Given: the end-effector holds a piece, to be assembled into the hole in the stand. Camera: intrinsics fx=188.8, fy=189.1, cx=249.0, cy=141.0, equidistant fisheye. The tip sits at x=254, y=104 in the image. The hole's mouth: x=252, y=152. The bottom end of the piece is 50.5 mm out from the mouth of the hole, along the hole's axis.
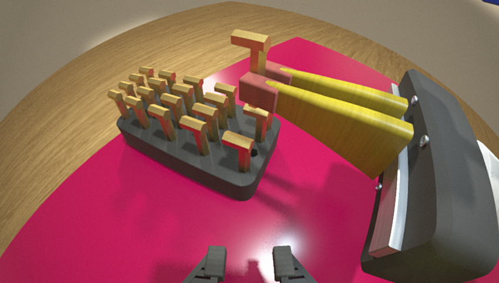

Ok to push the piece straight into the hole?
Not yet. Twist the piece 7.4° counterclockwise, as seen from its back end. Shift the piece 0.7 mm right and 1.0 mm towards the camera. Then slide it straight in.
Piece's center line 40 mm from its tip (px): x=258, y=45
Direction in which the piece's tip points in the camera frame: [-0.03, 0.64, 0.77]
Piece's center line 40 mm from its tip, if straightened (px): x=258, y=45
